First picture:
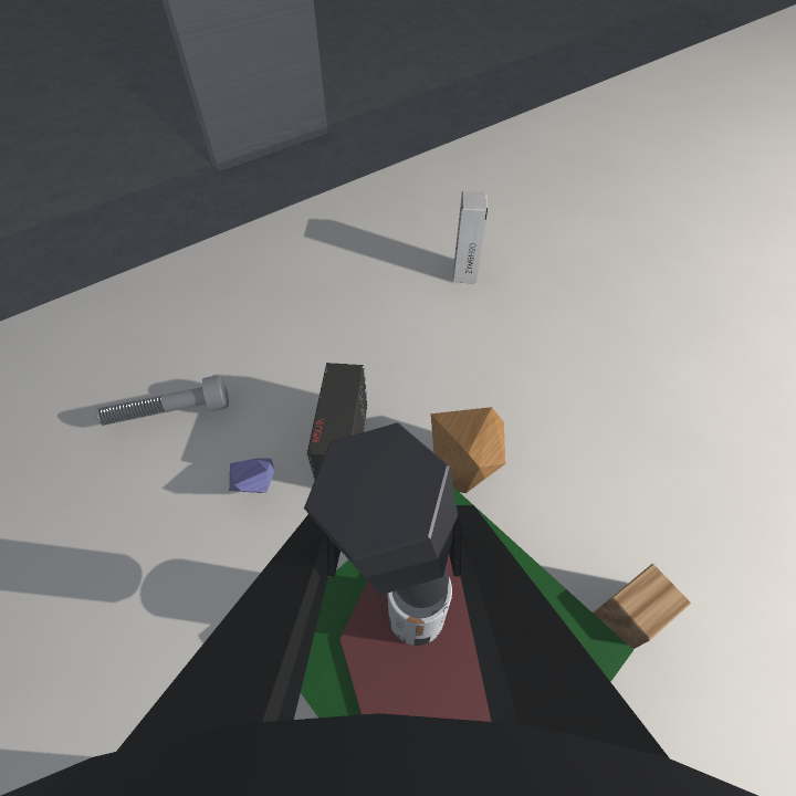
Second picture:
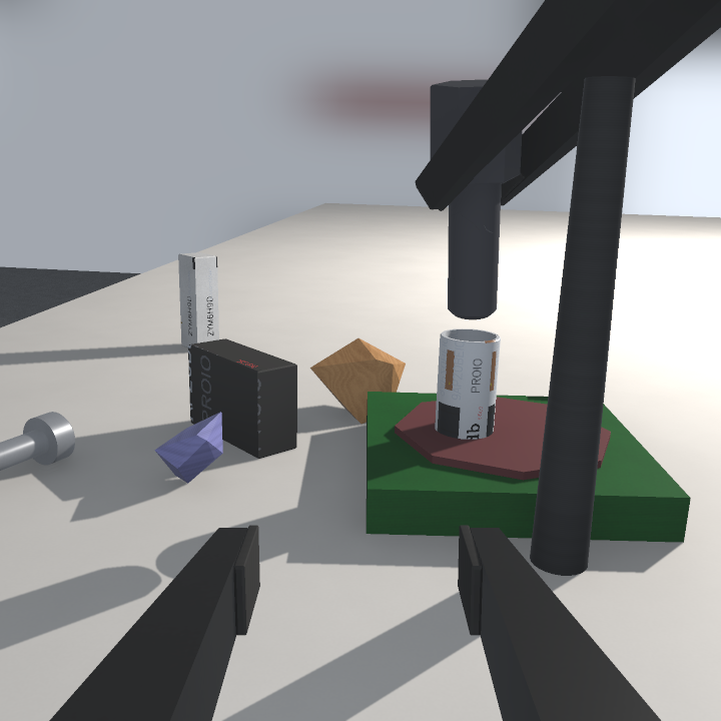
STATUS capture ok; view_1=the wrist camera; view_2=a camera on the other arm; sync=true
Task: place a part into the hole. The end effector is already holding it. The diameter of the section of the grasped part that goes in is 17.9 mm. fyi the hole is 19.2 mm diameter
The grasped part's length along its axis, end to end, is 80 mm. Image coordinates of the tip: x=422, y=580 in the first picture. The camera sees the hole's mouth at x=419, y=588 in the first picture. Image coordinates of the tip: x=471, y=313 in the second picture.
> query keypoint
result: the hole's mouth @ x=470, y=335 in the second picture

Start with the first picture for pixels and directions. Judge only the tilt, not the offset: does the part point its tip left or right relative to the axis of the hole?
right
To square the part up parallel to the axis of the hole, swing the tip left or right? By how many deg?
8 degrees left
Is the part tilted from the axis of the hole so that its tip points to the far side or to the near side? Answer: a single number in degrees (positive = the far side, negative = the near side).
5
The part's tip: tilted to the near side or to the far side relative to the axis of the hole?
far side
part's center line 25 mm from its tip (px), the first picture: x=412, y=560
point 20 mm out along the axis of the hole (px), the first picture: x=421, y=570
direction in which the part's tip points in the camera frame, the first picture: [0.16, 0.53, 0.83]
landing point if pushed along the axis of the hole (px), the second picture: x=470, y=334
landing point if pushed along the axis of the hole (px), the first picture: x=421, y=587
